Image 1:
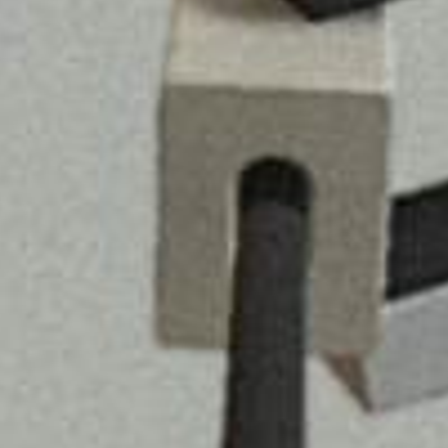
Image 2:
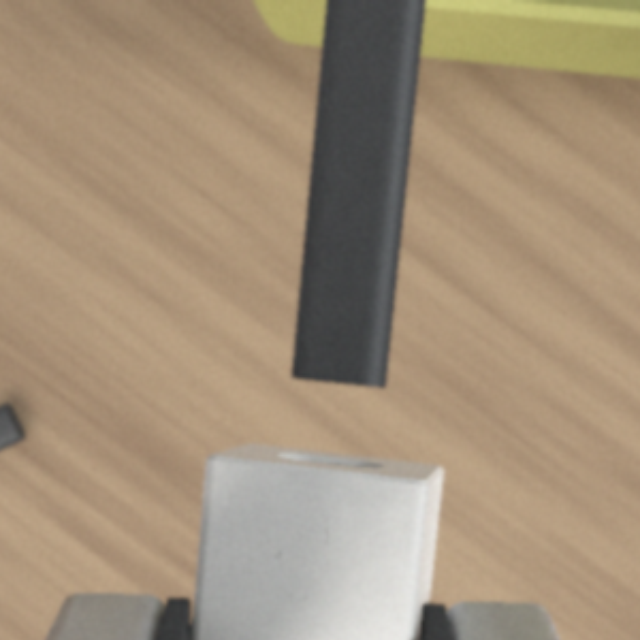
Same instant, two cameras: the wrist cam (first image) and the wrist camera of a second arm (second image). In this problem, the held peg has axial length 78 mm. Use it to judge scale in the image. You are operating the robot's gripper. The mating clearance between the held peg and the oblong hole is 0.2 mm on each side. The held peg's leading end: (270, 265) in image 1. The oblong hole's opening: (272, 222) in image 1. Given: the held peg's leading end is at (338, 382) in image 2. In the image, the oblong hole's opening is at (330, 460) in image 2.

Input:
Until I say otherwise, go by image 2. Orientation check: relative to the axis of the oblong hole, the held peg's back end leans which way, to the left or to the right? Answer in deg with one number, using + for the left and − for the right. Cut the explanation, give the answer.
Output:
0

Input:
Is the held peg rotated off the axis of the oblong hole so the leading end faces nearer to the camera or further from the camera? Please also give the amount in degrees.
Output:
0°

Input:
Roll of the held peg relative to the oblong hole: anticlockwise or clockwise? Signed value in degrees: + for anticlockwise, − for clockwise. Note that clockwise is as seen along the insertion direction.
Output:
0
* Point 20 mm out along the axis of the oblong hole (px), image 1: (267, 346)
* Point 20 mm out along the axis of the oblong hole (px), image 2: (351, 247)
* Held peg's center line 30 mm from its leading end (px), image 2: (370, 53)
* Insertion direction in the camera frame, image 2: [-0.10, 0.99, 0.12]
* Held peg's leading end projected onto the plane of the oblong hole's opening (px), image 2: (330, 460)
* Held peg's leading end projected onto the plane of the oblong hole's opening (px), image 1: (272, 222)
